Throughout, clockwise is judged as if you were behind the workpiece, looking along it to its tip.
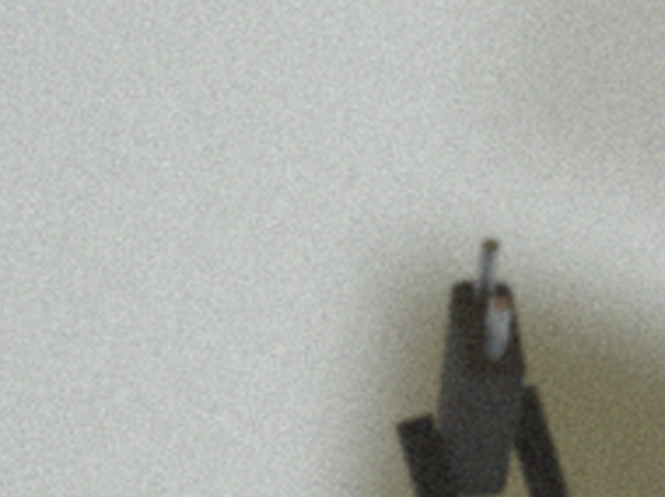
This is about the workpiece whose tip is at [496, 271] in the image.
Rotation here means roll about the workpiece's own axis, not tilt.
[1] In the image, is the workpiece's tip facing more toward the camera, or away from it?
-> toward
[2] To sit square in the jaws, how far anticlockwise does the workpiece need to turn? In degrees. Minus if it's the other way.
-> -18
